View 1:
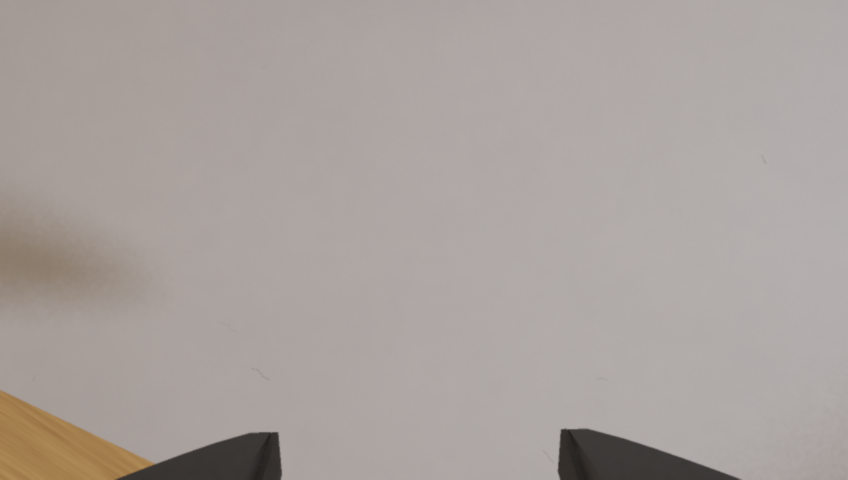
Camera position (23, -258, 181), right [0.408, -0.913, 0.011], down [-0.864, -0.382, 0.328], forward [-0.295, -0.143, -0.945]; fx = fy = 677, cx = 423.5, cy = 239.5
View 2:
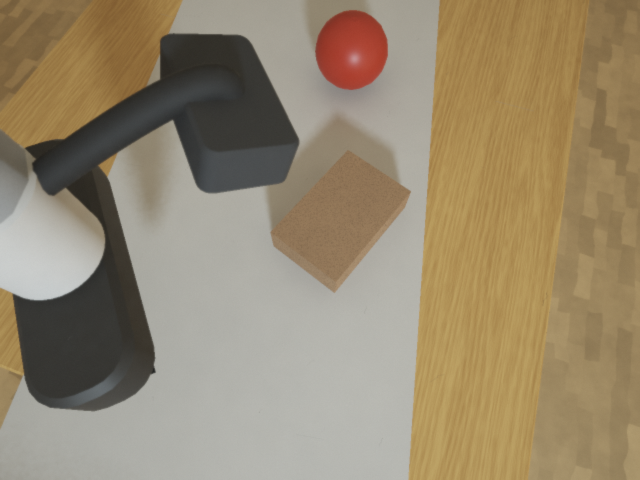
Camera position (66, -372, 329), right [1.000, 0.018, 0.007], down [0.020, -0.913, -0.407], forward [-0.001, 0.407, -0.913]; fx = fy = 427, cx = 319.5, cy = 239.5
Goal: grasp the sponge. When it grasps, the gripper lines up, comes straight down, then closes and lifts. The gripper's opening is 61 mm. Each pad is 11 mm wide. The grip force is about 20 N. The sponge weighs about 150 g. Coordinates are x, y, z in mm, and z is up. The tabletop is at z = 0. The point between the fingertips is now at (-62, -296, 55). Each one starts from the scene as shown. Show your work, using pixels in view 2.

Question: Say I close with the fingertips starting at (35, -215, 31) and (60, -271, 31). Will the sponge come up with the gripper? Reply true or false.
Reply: Open fingertips: (281, 212) and (311, 279)
Their height above the table: 31 mm
Way in: clear.
Between the pads: nothing. They close 3 mm short of it.
Answer: false

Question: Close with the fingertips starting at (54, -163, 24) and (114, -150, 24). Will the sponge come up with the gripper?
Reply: Open fingertips: (308, 161) and (377, 150)
Their height above the table: 24 mm
Way in: clear.
The fingers overlap it by 3 mm from their tips.
They meet a corner or a slope.
That's too steep for friction to hold.
Answer: No
